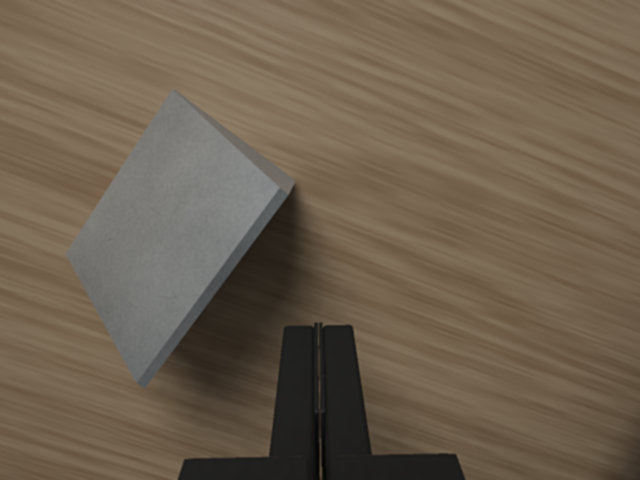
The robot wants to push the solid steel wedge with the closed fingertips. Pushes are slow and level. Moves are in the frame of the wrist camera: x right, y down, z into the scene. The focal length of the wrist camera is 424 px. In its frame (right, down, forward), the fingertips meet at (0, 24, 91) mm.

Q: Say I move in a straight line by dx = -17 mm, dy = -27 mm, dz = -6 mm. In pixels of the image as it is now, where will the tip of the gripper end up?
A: (231, 225)

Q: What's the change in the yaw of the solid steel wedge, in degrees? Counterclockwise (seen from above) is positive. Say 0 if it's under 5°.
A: 29

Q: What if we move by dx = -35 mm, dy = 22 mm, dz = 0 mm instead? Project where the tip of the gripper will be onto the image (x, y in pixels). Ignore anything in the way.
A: (155, 456)
